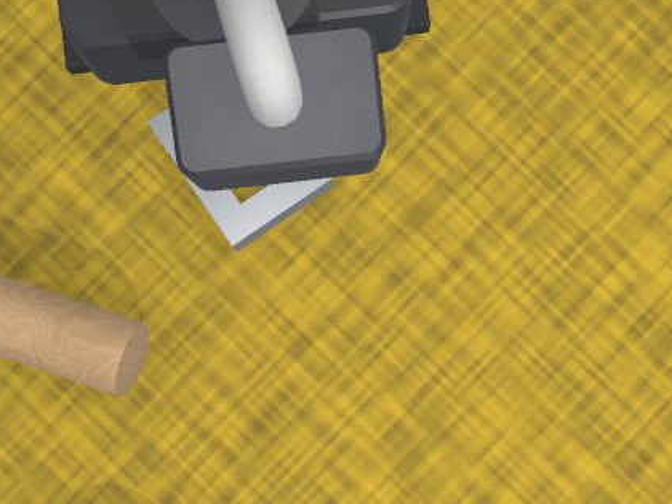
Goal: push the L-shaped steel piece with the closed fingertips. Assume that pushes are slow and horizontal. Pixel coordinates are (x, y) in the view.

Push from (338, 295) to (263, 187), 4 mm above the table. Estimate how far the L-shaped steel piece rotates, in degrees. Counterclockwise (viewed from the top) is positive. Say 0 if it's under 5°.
8
